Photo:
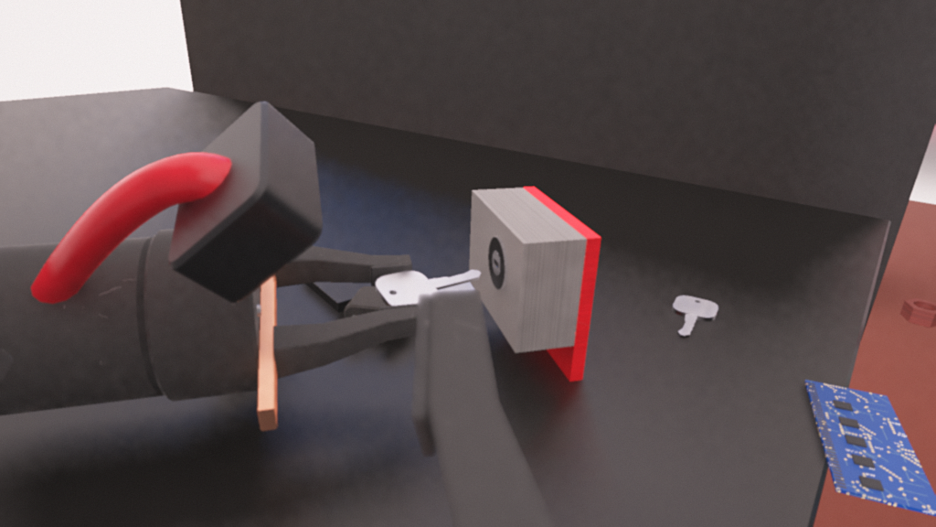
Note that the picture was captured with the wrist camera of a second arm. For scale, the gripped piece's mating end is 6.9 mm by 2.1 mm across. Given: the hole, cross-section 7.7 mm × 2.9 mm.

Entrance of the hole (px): x=496, y=263
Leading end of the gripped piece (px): x=479, y=273
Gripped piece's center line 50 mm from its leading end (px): x=393, y=294
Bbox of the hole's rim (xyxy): [493, 257, 498, 268]
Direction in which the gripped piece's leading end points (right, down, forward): [0.83, -0.20, 0.53]
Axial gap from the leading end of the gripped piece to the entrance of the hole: 9 mm
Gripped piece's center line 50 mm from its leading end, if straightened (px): x=382, y=281
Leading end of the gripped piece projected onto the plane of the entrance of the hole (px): x=495, y=272

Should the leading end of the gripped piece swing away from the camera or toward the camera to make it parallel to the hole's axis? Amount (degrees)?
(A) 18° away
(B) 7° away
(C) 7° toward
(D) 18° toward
D

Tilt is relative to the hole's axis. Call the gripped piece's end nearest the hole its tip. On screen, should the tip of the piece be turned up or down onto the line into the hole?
down

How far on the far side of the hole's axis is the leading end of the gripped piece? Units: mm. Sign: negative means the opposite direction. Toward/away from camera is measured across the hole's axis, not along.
2

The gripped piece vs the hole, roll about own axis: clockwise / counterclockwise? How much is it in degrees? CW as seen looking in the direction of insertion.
Unclear from this view: somewhere between 43° clockwise and 8° clockwise. A closer look or another angle would help.
